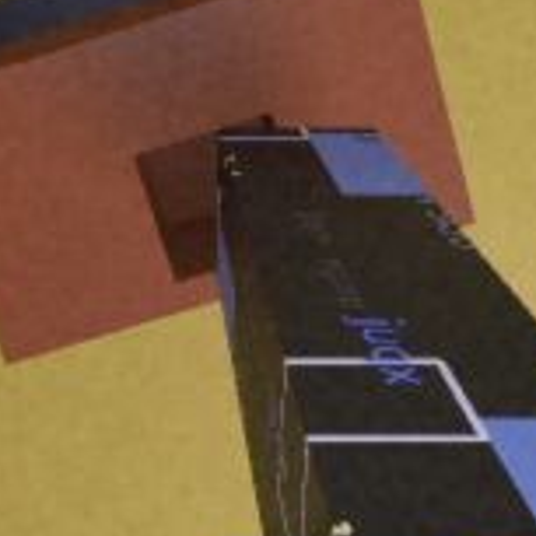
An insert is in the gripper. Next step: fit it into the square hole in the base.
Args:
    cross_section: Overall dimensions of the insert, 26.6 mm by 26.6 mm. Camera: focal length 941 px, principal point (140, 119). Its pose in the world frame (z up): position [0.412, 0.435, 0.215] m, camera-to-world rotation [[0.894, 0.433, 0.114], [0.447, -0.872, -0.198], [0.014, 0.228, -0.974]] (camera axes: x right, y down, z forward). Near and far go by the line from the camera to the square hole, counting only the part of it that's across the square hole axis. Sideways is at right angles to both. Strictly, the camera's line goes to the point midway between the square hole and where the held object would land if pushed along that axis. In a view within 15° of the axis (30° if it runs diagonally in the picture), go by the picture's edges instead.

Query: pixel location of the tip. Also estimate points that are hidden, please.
(292, 199)
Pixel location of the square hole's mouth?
(222, 199)
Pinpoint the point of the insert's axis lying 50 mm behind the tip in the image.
(354, 342)
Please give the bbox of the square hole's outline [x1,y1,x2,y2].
[132, 112, 309, 283]
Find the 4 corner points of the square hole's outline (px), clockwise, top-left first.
(132, 155), (270, 112), (309, 242), (175, 283)
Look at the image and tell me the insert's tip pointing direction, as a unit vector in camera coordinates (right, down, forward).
[0.00, -0.27, 0.96]
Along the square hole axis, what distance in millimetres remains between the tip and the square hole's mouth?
12.9 mm
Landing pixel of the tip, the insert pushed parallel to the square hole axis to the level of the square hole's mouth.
(280, 178)
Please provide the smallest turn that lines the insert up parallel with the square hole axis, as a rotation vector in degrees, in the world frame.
[-3, 0, 0]
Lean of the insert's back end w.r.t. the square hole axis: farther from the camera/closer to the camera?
Farther
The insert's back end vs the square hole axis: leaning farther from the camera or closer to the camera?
Farther
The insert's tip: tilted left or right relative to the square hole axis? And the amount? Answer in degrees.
Right, 1.7°
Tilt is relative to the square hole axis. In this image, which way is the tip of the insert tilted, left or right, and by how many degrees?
Right, 1.7 degrees
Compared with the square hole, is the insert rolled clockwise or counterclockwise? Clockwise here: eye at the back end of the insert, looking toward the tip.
Clockwise
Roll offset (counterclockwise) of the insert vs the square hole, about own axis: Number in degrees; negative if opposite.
-17.8
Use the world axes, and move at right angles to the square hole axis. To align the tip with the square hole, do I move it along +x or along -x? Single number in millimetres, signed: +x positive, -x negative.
-7.9
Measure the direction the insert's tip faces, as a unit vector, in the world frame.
[-0.01, 0.05, -1.00]
